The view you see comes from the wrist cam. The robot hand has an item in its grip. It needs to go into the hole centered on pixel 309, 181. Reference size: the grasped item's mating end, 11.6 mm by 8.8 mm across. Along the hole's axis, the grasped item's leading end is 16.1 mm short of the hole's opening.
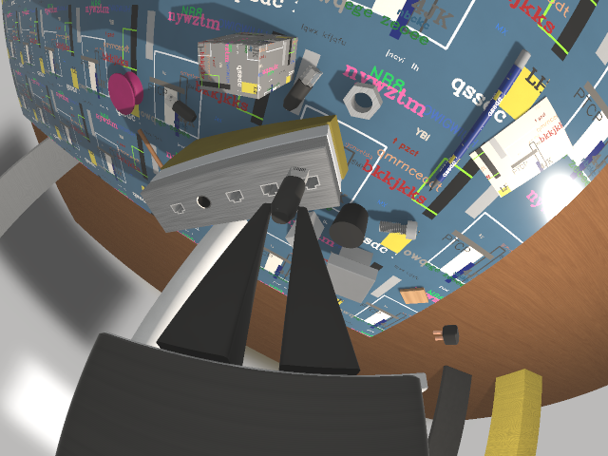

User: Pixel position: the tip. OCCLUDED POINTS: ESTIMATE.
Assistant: (299, 171)
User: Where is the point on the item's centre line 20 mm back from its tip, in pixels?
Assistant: (292, 189)
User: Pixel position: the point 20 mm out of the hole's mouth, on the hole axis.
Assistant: (306, 197)
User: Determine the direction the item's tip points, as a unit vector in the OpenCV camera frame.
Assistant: [0.21, -0.67, 0.71]
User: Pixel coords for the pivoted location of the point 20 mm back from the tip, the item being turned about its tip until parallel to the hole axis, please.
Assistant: (295, 188)
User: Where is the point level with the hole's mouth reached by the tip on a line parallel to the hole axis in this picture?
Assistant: (303, 160)
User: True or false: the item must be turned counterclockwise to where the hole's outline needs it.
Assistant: True
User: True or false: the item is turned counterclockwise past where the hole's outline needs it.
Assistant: False
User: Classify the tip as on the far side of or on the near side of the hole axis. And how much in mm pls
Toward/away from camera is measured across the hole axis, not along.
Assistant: 15.6 mm to the near side
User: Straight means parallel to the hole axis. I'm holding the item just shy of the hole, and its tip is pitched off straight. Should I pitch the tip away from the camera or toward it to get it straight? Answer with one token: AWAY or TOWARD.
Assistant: AWAY
